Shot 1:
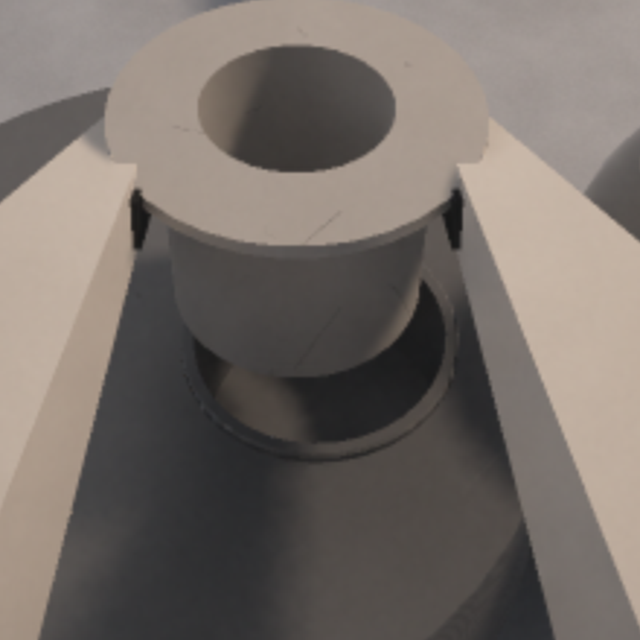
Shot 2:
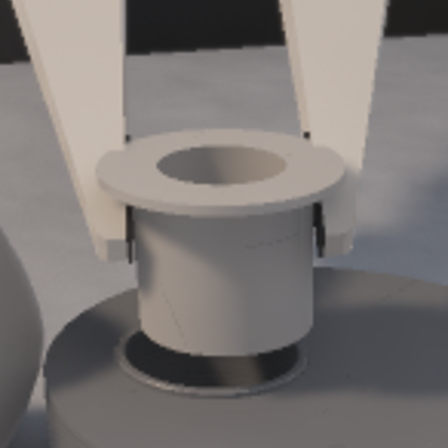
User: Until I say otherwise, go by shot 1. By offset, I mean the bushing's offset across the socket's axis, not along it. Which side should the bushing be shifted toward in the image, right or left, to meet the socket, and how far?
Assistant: Right, 3 mm
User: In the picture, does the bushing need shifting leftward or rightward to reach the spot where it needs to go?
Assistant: It needs shifting rightward.
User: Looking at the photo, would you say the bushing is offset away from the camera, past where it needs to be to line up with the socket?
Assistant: Yes
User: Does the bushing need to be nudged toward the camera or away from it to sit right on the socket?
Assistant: Toward it
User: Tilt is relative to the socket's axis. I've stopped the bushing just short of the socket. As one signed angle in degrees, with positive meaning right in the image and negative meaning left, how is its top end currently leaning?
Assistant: 3°
